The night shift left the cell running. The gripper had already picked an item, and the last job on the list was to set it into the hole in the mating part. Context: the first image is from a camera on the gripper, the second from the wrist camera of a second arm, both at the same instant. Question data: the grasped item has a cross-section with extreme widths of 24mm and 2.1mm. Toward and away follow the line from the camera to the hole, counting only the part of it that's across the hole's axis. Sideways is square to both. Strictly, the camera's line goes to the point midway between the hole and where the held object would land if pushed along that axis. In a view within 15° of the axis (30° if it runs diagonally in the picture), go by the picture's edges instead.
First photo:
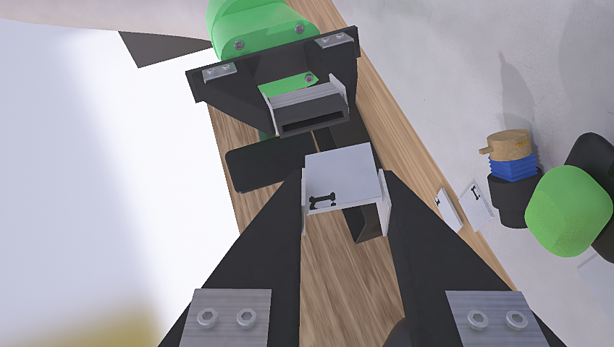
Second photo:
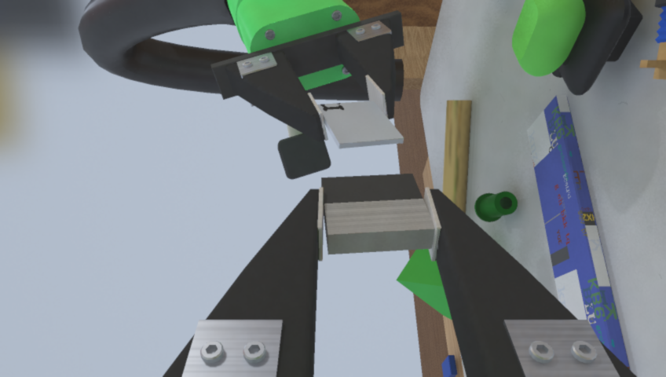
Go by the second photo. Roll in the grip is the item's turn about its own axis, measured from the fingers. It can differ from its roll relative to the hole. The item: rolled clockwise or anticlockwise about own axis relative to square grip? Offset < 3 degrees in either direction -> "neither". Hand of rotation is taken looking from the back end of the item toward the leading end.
anticlockwise
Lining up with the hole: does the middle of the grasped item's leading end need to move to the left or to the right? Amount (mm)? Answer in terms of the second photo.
left, 6 mm
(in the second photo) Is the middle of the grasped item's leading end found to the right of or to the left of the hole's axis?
right
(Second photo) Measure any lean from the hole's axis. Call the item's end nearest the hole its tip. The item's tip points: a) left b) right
b
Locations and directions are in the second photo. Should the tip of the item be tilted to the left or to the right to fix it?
The tip should be tilted to the left.
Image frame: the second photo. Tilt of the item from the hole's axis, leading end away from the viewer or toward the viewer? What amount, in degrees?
away, 4 degrees
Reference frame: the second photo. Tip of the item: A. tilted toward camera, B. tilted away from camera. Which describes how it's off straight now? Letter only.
B
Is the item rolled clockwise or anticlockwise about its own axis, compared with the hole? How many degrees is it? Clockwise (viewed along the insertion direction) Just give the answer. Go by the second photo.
anticlockwise, 3 degrees
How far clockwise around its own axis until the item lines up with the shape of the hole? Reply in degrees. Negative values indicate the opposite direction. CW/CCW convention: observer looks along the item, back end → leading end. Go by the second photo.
3
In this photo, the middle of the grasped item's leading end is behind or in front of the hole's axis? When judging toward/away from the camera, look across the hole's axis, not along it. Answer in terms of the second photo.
in front
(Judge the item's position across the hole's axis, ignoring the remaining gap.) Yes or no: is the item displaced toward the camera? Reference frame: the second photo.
Yes
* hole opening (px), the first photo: (313, 122)
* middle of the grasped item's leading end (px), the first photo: (337, 150)
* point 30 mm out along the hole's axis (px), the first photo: (330, 158)
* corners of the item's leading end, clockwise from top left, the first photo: (305, 155), (369, 141), (370, 146), (306, 159)
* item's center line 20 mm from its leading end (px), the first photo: (341, 183)
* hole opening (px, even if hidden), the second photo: (366, 184)
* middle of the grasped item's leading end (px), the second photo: (372, 143)
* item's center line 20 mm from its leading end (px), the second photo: (354, 118)
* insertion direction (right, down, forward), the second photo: [0.08, 0.56, -0.82]
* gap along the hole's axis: 19 mm
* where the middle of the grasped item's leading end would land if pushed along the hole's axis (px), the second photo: (381, 172)
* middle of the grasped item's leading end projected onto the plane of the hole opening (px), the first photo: (326, 128)
